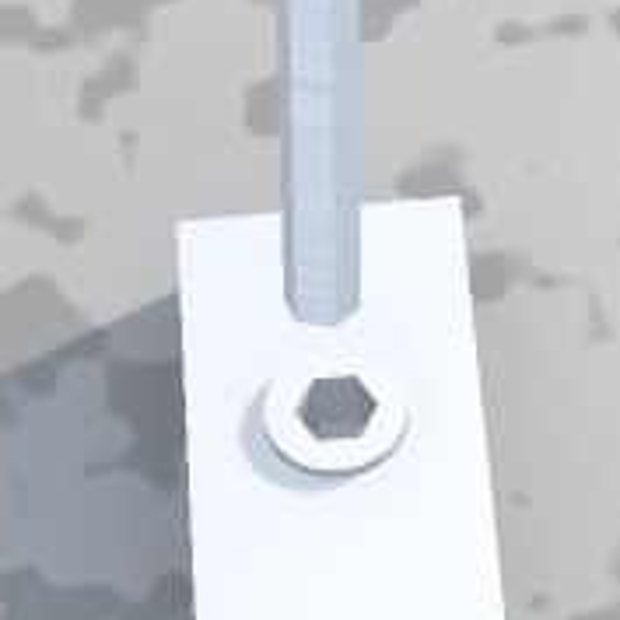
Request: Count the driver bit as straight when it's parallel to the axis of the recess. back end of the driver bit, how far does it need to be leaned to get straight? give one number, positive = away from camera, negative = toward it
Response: -14°
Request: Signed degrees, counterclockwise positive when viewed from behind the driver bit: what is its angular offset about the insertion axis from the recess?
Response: -14
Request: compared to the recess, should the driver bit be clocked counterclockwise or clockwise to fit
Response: counterclockwise
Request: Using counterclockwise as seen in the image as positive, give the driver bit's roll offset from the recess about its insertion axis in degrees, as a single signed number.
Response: -14
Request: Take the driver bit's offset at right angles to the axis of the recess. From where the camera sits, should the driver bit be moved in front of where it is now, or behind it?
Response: behind
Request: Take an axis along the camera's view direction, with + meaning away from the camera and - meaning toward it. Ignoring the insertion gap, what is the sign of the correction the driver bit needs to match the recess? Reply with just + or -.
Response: +
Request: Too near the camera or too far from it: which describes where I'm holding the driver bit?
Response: Too near the camera.
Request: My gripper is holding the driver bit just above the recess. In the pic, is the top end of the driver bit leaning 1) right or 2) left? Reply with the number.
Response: 1
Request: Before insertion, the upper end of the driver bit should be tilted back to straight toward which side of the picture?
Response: Left
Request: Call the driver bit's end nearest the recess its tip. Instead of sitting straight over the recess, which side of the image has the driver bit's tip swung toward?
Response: Left
